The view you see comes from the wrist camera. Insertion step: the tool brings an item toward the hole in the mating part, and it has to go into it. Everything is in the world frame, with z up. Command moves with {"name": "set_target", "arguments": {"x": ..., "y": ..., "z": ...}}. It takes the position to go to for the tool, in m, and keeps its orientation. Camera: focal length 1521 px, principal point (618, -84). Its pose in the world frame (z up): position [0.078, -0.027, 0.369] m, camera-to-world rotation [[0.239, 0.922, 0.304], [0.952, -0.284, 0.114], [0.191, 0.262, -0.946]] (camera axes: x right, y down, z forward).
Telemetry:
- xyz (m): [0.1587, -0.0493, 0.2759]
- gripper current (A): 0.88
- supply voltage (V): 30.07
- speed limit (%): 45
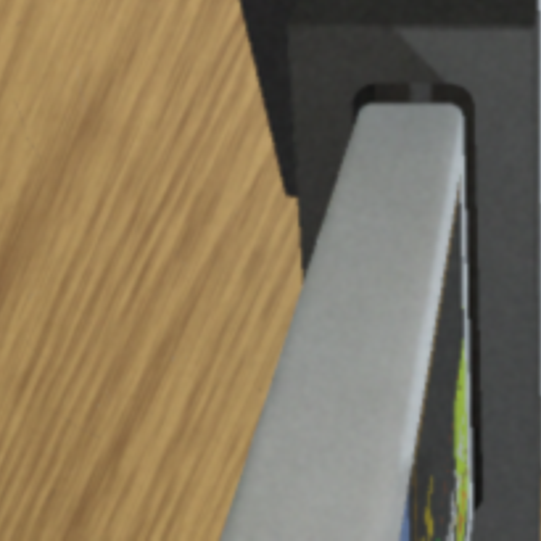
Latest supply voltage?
30.07 V

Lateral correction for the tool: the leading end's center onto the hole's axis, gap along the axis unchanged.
{"name": "set_target", "arguments": {"x": 0.1587, "y": -0.0493, "z": 0.2759}}
